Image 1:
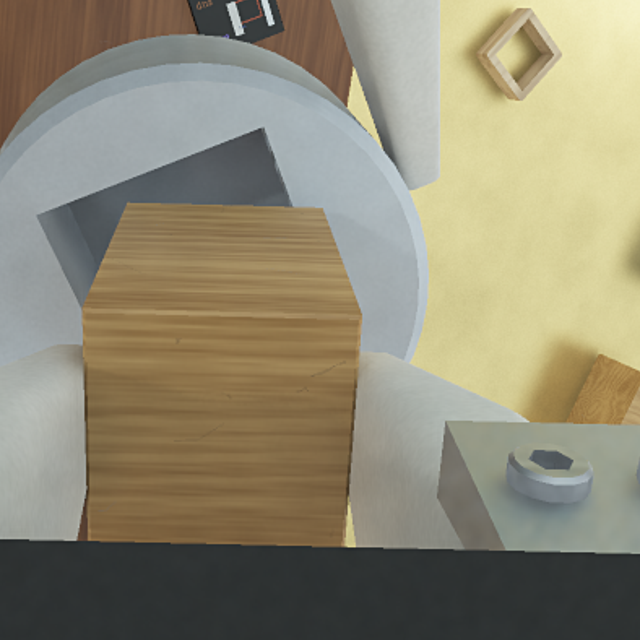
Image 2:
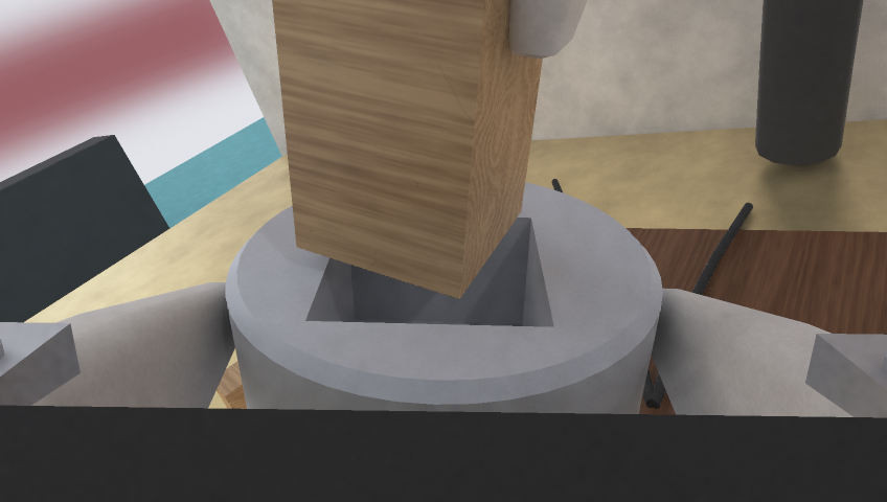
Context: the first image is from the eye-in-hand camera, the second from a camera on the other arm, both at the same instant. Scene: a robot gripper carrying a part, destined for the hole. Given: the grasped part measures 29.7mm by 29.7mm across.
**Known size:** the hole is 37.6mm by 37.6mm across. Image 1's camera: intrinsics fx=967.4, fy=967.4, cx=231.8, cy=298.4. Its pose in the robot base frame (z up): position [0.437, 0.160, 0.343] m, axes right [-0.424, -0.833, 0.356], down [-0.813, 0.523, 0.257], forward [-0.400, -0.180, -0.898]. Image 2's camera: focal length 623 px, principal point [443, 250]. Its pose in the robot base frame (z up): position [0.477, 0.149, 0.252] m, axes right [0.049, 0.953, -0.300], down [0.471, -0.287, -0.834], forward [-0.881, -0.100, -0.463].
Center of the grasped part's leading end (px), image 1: [222, 296]
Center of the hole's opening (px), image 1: [193, 276]
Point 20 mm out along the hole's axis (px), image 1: [199, 329]
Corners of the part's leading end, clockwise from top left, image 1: [127, 201], [322, 207], [311, 385], [129, 380]
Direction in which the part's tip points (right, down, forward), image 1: [0.00, -0.33, 0.94]
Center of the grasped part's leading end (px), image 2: [415, 230]
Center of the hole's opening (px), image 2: [434, 261]
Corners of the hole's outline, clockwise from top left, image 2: [346, 214], [531, 217], [554, 327], [305, 320]
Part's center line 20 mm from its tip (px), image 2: [418, 124]
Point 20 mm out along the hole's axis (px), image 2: [434, 154]
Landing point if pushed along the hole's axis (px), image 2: [415, 253]
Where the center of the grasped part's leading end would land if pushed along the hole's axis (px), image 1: [220, 285]

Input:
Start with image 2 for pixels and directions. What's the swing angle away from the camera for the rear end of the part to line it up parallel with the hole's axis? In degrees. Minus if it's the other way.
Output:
5

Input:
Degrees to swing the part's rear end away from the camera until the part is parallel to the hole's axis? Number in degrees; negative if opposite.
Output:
5

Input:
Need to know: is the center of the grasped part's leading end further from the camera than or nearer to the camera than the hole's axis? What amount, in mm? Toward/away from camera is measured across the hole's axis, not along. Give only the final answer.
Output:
Further, 3 mm

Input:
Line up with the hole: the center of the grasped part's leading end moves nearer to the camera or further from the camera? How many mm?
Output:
Nearer, 3 mm

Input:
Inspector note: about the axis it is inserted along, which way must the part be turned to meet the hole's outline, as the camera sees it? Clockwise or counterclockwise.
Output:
counterclockwise

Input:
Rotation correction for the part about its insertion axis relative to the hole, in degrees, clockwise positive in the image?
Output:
-22

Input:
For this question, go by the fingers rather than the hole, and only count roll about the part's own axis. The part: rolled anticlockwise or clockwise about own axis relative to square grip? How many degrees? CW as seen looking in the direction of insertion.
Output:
0 degrees

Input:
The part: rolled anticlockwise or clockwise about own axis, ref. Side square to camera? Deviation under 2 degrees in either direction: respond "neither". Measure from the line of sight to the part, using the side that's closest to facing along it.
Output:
Clockwise
